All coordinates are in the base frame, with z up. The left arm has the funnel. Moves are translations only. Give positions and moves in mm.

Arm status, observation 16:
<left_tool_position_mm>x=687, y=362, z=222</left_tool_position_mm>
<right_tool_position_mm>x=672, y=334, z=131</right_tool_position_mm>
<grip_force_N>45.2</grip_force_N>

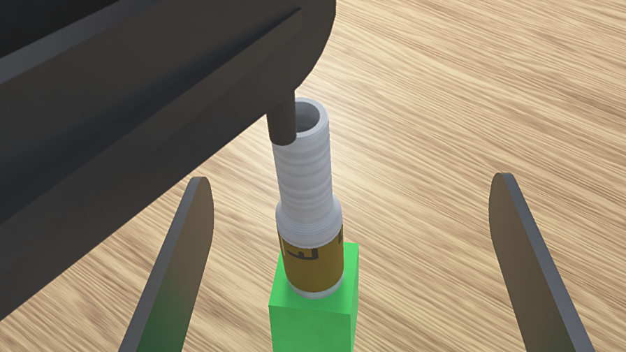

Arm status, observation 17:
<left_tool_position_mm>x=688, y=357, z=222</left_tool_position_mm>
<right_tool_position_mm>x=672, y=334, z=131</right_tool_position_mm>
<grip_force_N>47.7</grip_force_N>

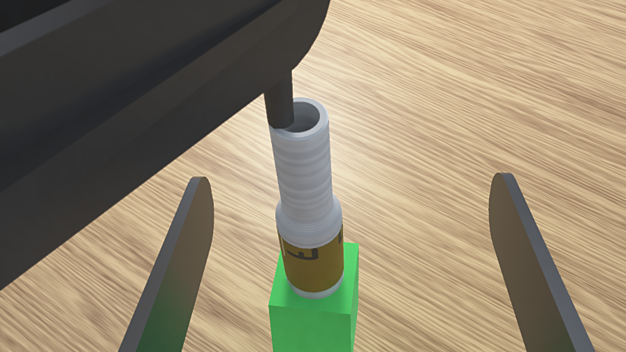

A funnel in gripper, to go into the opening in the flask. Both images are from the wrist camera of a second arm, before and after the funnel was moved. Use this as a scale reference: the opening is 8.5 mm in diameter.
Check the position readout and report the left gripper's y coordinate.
357
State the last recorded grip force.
47.7 N
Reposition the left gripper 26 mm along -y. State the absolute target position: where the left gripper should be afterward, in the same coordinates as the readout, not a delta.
x=688, y=331, z=222
